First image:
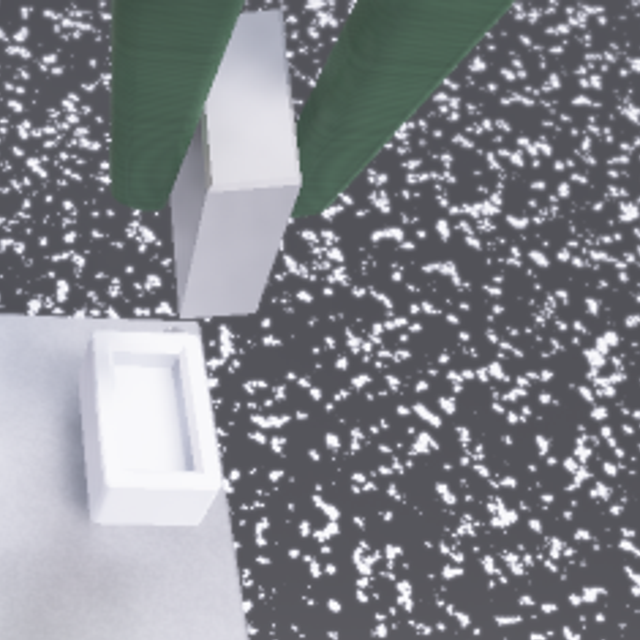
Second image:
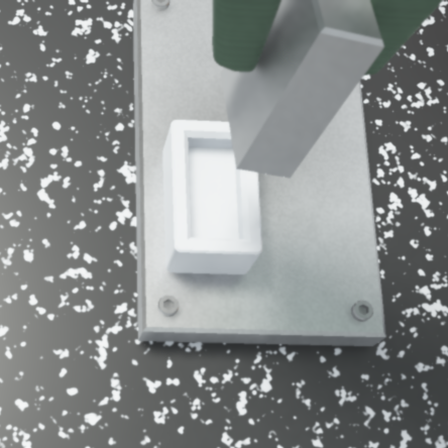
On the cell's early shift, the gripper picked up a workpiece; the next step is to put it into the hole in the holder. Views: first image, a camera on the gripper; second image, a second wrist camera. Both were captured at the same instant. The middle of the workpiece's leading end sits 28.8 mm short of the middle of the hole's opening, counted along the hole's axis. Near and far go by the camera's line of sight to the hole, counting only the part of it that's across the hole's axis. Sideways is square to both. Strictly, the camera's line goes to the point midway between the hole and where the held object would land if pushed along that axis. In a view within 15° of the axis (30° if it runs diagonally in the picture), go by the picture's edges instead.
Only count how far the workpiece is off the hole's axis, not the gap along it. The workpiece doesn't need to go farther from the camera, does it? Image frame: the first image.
No, it doesn't.

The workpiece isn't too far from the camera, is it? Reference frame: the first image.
Yes, it is.

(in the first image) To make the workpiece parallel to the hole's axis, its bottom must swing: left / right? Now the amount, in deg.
left, 5°

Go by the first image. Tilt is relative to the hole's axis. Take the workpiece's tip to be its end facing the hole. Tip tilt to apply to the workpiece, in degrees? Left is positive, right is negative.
+5°

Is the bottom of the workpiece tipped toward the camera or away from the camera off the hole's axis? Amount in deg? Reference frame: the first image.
away, 16°
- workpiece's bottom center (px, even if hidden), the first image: [210, 244]
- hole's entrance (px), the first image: [154, 405]
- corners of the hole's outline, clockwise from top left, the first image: [113, 347], [179, 349], [197, 468], [126, 465]
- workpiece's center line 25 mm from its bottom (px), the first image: [241, 112]
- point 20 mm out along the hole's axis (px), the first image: [190, 317]
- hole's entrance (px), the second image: [216, 184]
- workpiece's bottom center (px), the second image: [252, 126]
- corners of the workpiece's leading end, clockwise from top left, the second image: [222, 78], [267, 87], [285, 177], [237, 169]
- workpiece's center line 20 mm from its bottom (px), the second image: [312, 28]
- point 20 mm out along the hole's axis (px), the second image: [241, 130]
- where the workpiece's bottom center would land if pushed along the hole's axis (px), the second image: [214, 206]
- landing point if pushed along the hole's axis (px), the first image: [155, 381]

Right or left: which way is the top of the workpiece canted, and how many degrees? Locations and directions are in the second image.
Right, 4 degrees

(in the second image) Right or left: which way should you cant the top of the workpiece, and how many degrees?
Left, 4 degrees
